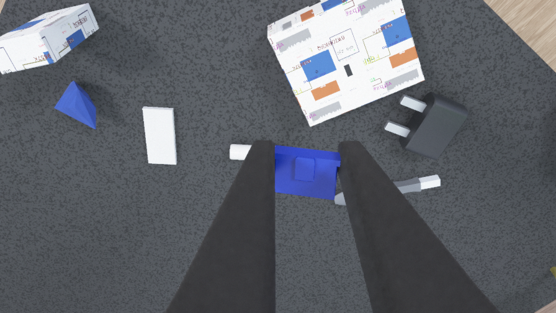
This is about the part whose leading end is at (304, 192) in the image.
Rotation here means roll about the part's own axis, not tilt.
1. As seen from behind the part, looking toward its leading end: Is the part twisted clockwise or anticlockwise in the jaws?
Clockwise
